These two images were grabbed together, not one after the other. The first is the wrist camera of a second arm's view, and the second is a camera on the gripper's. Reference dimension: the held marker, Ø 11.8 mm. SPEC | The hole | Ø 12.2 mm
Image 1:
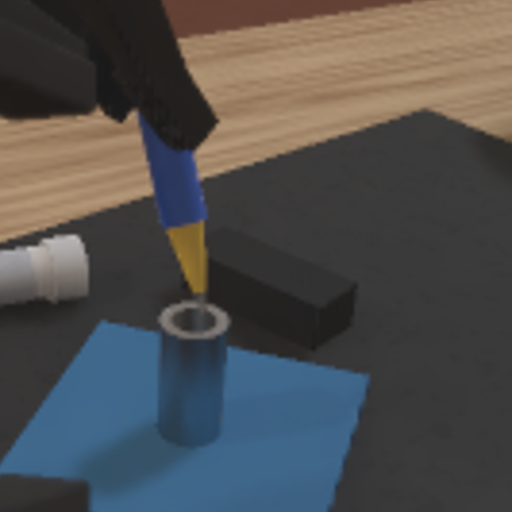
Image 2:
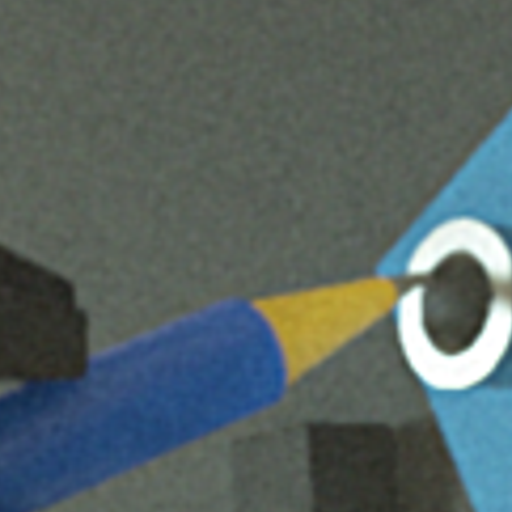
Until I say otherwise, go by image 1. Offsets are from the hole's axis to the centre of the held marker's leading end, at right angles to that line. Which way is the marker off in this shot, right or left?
It's off to the right.
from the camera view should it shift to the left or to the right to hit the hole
to the left
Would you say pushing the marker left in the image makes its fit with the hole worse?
No
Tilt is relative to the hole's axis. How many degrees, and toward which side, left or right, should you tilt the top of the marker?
15 degrees, right
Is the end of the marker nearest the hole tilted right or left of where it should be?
right
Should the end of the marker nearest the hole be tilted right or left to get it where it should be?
left
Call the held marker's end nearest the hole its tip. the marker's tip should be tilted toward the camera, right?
no
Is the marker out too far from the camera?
No
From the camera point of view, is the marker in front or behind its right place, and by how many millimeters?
In front, 1.8 mm
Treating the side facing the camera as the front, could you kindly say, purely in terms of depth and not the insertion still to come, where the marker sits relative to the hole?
In front of it
